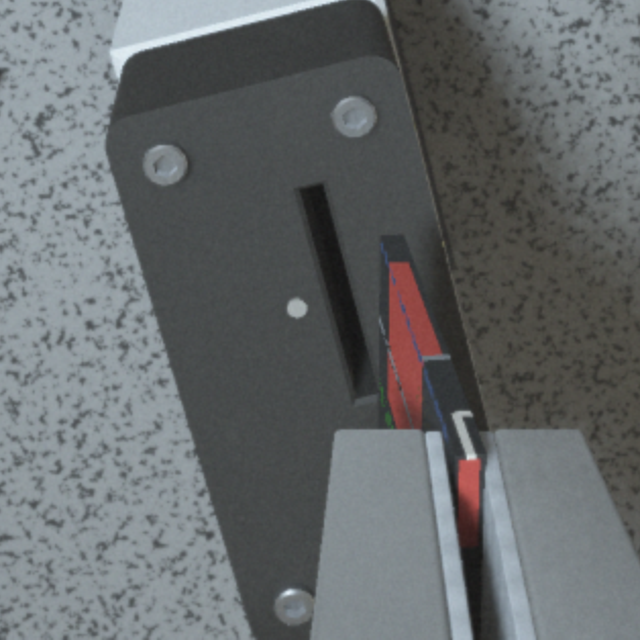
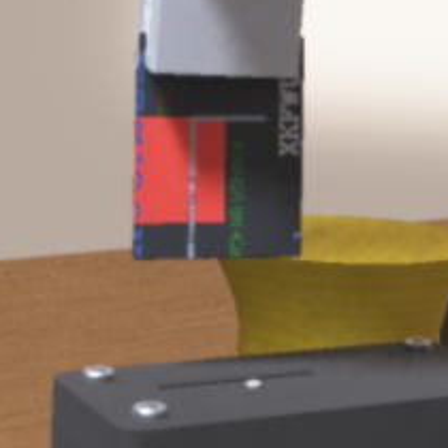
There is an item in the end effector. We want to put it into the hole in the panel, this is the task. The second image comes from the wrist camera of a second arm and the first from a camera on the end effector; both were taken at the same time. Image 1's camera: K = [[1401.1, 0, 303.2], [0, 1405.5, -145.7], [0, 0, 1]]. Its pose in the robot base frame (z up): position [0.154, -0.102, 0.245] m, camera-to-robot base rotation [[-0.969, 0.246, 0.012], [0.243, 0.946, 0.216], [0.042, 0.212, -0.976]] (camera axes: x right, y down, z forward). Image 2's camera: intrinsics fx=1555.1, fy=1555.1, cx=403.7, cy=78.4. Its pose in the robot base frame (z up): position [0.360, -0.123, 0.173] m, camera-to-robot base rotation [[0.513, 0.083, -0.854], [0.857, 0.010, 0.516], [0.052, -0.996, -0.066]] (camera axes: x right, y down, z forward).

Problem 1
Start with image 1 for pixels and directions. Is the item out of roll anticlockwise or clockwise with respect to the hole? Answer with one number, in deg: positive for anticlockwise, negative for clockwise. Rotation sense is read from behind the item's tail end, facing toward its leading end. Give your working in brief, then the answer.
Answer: Across its leading end, its midline runs from [378, 358] to [401, 356]
Matched to the hole, that would run from [378, 360] to [401, 354]
So it's rolled about 14° clockwise
Answer: -14
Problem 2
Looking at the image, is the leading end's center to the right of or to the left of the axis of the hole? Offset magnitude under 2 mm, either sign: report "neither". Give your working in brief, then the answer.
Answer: Leading end at [390, 357], hole at [340, 295]
Gap along the axis ≈ 16.6 mm
Pushed straight in, it lands at [373, 265]
Its miss has a component of 37.4 px to the right
Scale that way ≈ 9.81 px/mm
Offset = 37.4 / 9.81 = 3.8 mm
Answer: right
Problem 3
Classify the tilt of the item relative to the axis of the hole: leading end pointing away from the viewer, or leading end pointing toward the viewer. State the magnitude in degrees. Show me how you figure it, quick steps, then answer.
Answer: Leading end at [390, 357]
10 mm back along its center line: [410, 423]
If it were straight, that would be at [402, 425]
The difference has a component of 0.6 px toward the viewer
At about 10.7 px/mm, that's 0.6 / 10.7 = 0.1 mm
Its tail end leans asin(0.1 / 10) = 1° that way, so its leading end points away from the viewer
Answer: away, 1 deg
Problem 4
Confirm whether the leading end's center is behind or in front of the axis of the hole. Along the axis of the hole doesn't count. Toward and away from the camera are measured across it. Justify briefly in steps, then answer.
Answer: Image 1: leading end at [390, 357], hole at [340, 295]
Image 2: leading end at [217, 257], hole at [239, 377]
Let g be the gap along the axis, d the offset away from image 1's camera, and s the offset to the right in image 1
s ≈ 3.8 mm
In image 1 it looks 5.8 mm out along the axis: 0.5 g + 0.87 d - 0.02 s = 5.8
In image 2 it looks 16.8 mm out along the axis: 0.97 g + 0.09 d + 0.24 s = 16.8
Solving: g = 16.6 mm, d = -2.8 mm
Answer: in front
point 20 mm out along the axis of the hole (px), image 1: [355, 413]
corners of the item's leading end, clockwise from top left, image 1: [379, 234], [403, 233], [399, 476], [377, 477]
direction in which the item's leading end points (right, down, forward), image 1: [-0.11, -0.20, 0.97]
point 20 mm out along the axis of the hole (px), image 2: [246, 238]
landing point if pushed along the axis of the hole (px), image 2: [212, 372]
